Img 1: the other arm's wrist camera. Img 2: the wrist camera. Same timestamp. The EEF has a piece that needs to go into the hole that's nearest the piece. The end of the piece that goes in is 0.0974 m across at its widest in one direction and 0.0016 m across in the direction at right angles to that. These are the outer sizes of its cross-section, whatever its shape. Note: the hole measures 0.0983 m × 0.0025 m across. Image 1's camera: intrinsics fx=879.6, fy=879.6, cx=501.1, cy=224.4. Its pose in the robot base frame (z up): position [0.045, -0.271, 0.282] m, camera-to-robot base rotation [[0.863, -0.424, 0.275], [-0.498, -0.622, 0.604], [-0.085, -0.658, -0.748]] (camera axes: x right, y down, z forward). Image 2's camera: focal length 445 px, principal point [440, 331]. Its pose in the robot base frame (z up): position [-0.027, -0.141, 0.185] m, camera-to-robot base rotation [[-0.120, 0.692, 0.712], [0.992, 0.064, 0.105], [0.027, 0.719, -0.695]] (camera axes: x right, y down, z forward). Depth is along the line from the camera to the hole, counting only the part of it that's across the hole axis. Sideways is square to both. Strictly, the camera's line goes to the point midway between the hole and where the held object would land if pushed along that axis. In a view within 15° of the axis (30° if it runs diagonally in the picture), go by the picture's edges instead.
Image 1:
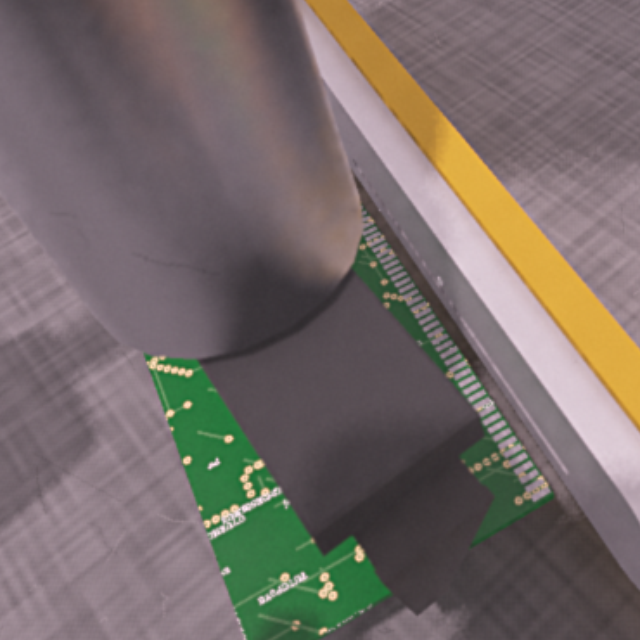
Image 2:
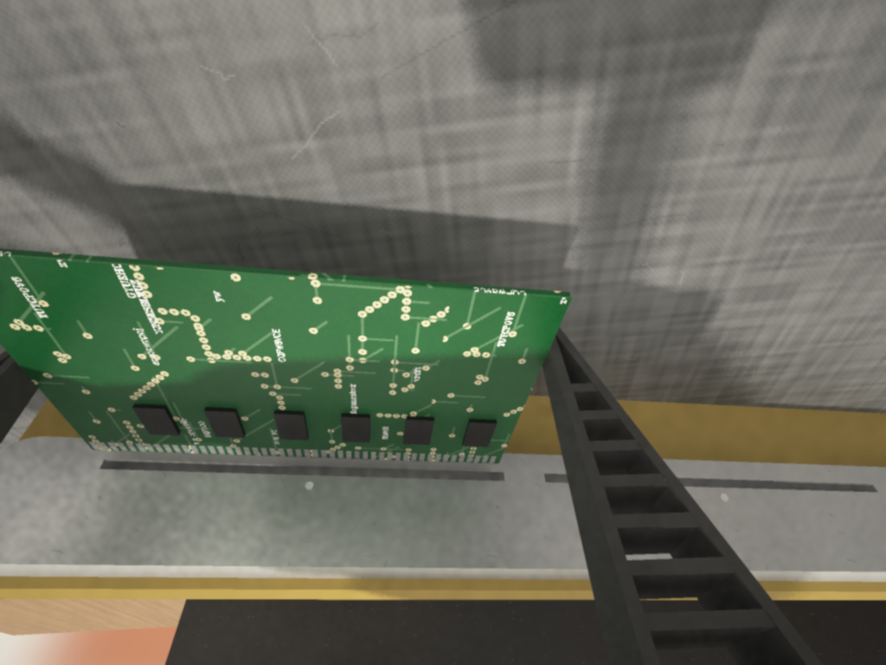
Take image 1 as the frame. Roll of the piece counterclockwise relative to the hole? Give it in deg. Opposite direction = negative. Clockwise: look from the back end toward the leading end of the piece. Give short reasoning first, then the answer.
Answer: Across its leading end, its midline runs from [349, 185] to [547, 484]
Matched to the hole, that would run from [349, 185] to [547, 484]
So it's rolled about 0°
=> 0
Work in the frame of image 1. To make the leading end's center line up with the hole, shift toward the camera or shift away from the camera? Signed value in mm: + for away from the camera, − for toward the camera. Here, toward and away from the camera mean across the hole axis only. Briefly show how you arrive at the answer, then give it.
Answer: Image 1: leading end at [433, 312], hole at [444, 293]
Image 2: leading end at [305, 454], hole at [312, 470]
Let g be the gap along the axis, d the offset away from image 1's camera, and s the offset downward in image 1
s ≈ 2.7 mm
In image 1 it looks 3.8 mm out along the axis: 0.98 g + 0.18 d = 3.8
In image 2 it looks -0.9 mm across the axis (right is positive): 0.82 d - 0.58 s = -0.9
Solving: g = 3.7 mm, d = 0.8 mm
=> -0.8
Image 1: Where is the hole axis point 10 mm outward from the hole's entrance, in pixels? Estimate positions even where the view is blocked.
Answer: [402, 314]
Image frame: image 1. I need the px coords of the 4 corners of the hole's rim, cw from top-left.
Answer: [355, 161], [563, 464], [563, 470], [357, 168]
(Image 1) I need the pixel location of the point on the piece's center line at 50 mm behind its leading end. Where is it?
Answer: [212, 426]
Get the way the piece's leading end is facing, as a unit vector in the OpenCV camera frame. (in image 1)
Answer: [0.86, -0.42, 0.27]
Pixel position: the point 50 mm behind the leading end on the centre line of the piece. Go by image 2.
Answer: [277, 306]
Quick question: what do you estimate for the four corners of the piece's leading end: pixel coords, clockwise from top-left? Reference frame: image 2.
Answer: [107, 444], [488, 458], [489, 463], [104, 450]
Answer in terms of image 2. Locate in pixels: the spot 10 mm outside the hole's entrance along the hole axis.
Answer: [308, 450]
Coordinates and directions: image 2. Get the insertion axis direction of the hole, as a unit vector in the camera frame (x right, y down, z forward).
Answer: [-0.12, 0.69, 0.71]
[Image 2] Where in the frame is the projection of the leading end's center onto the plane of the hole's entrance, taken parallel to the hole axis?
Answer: [307, 461]
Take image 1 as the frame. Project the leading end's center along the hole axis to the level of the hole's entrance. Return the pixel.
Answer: [449, 304]
